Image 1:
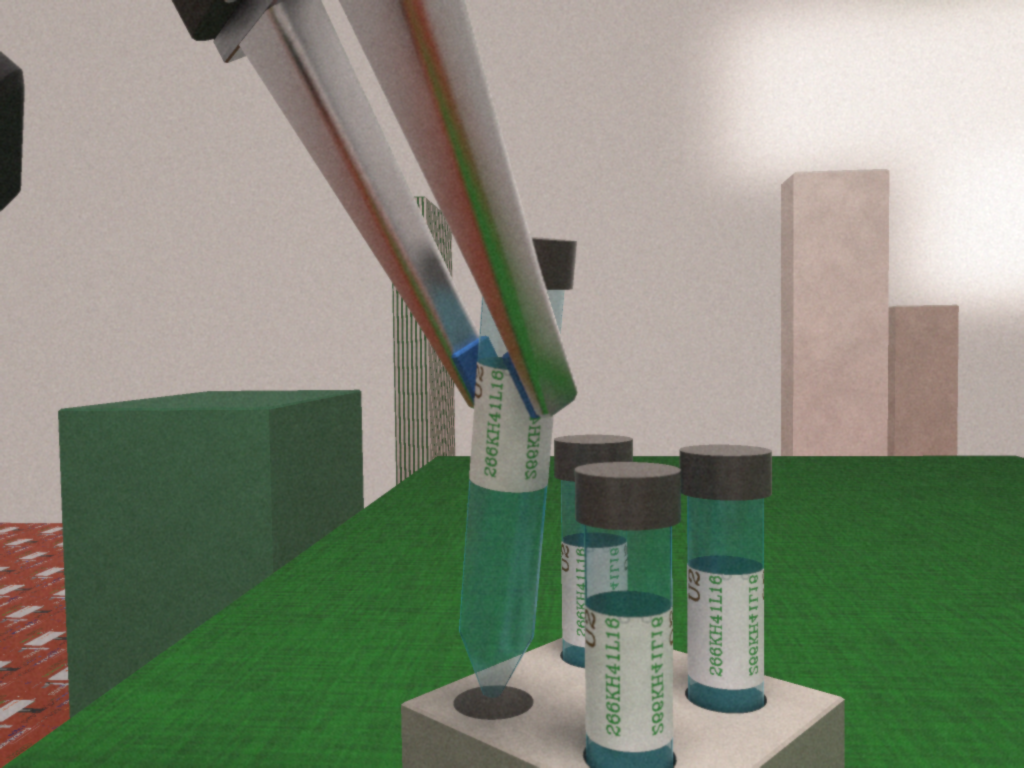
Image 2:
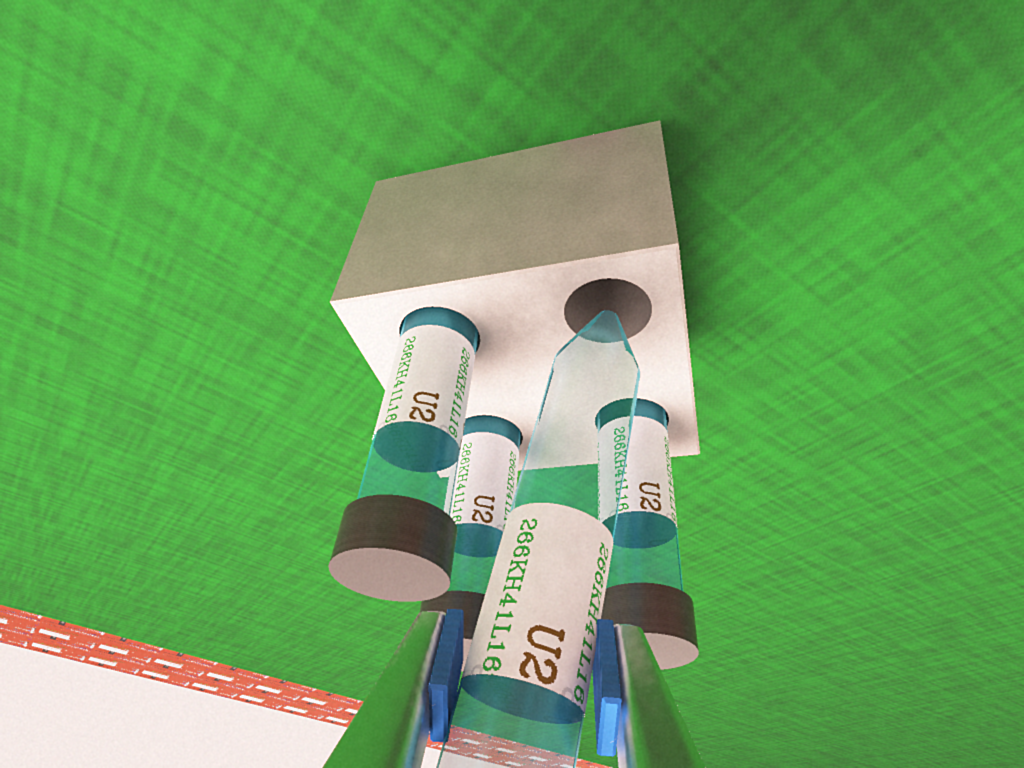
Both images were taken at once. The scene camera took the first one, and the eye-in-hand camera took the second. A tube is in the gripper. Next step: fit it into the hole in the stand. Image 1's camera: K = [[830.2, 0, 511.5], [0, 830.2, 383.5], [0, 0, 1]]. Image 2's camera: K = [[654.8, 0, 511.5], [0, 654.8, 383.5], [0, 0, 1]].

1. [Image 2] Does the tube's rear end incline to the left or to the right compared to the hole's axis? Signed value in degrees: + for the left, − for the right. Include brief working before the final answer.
Tip at [608, 318]
50 mm back along its center line: [562, 518]
If it were straight, that would be at [614, 525]
The difference has a component of 51.6 px to the left
At about 6.06 px/mm, that's 51.6 / 6.06 = 8.5 mm
Its rear end leans asin(8.5 / 50) = 10° that way, so its tip points to the right
So: 10
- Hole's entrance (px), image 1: [493, 701]
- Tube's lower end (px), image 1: [491, 692]
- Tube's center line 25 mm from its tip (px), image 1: [499, 594]
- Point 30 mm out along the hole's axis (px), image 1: [491, 576]
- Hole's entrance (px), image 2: [607, 312]
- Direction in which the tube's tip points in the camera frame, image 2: [0.24, -0.73, 0.64]
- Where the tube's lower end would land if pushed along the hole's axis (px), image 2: [607, 310]
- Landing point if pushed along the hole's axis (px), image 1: [491, 702]
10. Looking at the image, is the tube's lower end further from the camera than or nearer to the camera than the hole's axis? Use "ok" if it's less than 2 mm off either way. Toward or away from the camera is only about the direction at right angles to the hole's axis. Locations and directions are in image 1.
ok
